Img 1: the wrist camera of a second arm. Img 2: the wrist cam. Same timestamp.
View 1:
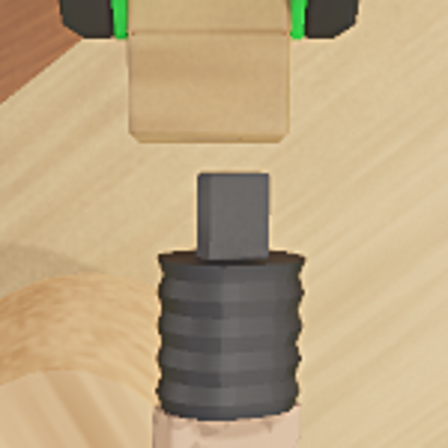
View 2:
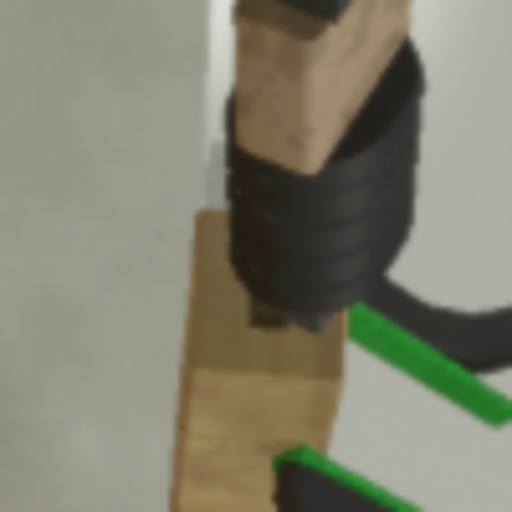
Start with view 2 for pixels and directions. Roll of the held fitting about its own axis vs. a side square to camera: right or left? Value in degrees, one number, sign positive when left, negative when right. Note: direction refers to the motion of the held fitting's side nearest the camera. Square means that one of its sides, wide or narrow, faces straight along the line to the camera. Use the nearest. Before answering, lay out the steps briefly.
Across its tip, its midline runs from [302, 291] to [339, 306]
Square to the camera, that would run from [300, 298] to [341, 299]
So it's rolled about 26° left
=> 26

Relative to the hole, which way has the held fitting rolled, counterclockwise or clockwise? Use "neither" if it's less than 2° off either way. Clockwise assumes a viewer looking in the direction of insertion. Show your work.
Across its tip, its midline runs from [302, 291] to [339, 306]
Matched to the hole, that would run from [300, 298] to [341, 299]
So it's rolled about 26° clockwise
=> clockwise

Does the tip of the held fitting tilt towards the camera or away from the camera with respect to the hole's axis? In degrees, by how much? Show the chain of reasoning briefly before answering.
If it were straight, the held fitting would be seen about 35° from end-on
It's seen about 36° from end-on
Its rear end leans 36 - 35 = 1° away from the camera, so its tip points towards the camera
=> towards, 1°

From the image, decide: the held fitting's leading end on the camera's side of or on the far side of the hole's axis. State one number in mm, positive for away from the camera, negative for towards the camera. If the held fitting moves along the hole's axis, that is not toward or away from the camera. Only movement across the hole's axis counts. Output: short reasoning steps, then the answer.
View 2: tip at [321, 298], hole at [270, 293]
View 1: tip at [234, 172], hole at [209, 139]
Let g be the gap along the axis, d the offset away from view 2's camera, and s the offset to the right in view 2
s ≈ 4.4 mm
In view 2 it looks 0.3 mm out along the axis: 0.57 g + 0.82 d - 0.02 s = 0.3
In view 1 it looks 3.6 mm out along the axis: 1.0 g - 0.01 d - 0.07 s = 3.6
Solving: g = 3.9 mm, d = -2.2 mm
=> -2.2

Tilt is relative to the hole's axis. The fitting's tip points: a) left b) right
b
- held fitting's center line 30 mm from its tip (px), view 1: [226, 432]
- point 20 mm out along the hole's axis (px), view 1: [209, 315]
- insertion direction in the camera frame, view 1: [0.00, -0.98, -0.17]
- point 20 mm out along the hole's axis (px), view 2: [294, 146]
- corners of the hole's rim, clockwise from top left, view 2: [250, 255], [292, 259], [290, 331], [247, 327]
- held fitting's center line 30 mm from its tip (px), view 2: [326, 48]
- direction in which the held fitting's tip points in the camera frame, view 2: [-0.05, 0.47, 0.88]
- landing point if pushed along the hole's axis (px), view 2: [315, 324]
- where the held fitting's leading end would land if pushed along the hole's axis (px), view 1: [234, 136]

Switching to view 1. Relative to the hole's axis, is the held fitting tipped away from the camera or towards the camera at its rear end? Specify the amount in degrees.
away, 6°

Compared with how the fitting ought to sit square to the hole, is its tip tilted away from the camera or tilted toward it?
Toward it
